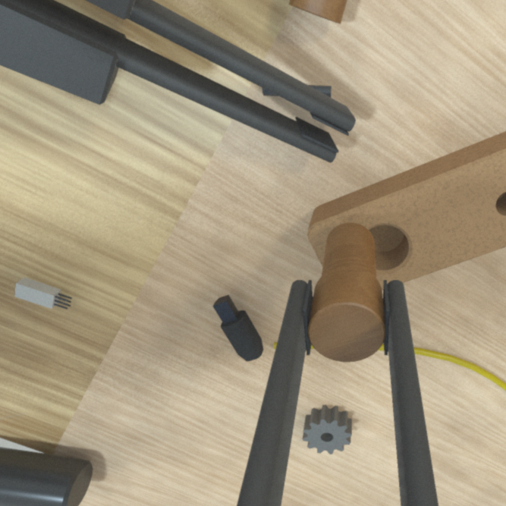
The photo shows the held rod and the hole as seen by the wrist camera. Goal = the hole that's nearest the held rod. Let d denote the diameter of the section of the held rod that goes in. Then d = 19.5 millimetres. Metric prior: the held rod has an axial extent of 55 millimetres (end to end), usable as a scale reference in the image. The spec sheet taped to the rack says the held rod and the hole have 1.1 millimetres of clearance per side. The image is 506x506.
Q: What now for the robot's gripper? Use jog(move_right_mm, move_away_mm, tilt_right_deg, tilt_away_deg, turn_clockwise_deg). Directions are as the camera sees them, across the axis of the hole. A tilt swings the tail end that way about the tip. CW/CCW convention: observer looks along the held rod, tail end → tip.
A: jog(14.0, 7.1, 0, -4, 0)
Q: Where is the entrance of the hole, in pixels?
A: (384, 249)
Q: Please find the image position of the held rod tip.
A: (350, 244)
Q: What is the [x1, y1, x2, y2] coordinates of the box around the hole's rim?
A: [358, 226, 409, 271]
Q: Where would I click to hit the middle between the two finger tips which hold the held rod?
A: (348, 302)
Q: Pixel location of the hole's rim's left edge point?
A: (358, 250)
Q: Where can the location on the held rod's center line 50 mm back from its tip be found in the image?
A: (347, 322)
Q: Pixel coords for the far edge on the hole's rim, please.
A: (384, 271)
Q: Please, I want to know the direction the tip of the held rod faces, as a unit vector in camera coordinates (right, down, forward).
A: [0.00, -0.51, 0.86]
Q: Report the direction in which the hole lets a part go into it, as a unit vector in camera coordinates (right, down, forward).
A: [0.00, -0.45, 0.89]
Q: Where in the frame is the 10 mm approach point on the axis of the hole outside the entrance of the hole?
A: (385, 260)
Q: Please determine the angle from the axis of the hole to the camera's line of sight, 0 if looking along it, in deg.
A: 25.6 degrees
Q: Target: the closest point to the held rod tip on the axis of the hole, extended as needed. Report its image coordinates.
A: (385, 258)
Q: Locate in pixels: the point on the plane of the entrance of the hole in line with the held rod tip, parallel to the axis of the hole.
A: (350, 235)
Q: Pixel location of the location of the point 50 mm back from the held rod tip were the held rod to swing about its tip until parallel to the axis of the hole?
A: (347, 313)
